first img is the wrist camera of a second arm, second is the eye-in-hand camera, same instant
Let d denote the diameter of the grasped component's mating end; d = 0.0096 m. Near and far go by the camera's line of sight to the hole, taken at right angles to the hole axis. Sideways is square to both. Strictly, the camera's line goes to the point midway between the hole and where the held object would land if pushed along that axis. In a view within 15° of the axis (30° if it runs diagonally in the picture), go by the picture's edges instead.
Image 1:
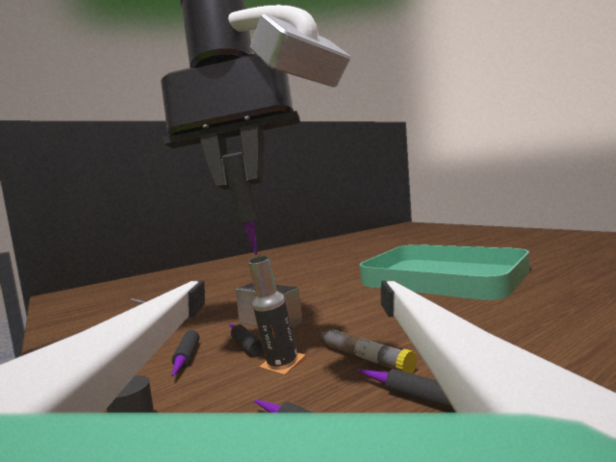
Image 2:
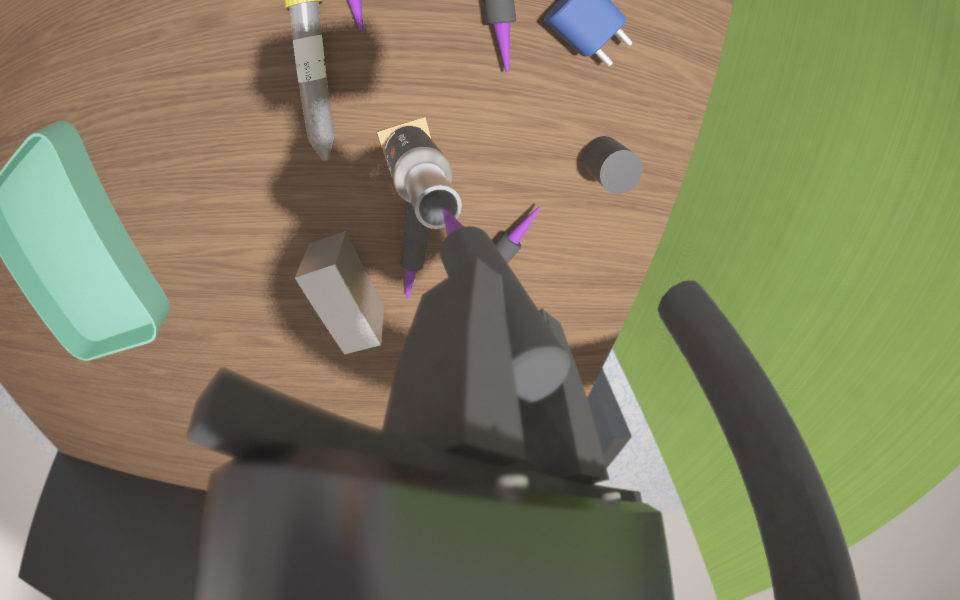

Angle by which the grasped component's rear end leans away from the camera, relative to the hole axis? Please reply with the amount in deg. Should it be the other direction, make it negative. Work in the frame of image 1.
0
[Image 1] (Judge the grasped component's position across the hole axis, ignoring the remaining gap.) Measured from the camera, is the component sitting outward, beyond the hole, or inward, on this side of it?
Inward
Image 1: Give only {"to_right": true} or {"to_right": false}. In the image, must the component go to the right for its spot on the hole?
{"to_right": true}
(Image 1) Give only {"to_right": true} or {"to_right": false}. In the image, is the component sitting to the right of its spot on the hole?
{"to_right": false}
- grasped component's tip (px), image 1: (256, 254)
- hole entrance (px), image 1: (258, 259)
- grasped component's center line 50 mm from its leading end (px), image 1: (242, 197)
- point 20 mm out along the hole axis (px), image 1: (253, 237)
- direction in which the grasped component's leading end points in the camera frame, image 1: [0.19, 0.95, 0.26]
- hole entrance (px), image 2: (438, 207)
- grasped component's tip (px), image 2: (444, 211)
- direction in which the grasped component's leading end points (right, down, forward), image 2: [-0.29, -0.58, 0.76]
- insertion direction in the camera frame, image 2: [-0.28, -0.58, 0.76]
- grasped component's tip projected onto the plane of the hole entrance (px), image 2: (442, 206)
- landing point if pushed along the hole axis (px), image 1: (257, 260)
